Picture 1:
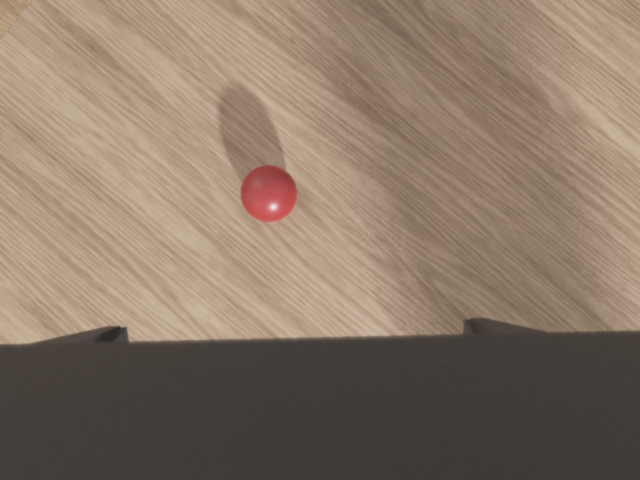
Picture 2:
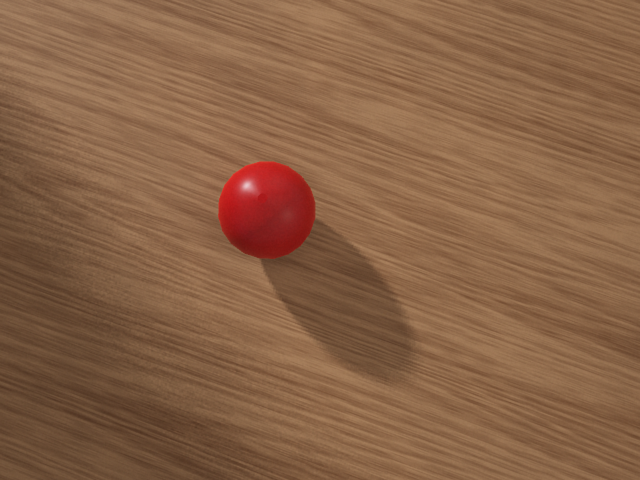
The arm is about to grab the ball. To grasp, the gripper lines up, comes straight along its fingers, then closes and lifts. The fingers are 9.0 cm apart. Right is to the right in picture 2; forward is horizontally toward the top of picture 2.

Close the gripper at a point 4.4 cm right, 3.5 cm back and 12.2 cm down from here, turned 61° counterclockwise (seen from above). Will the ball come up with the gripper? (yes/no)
yes
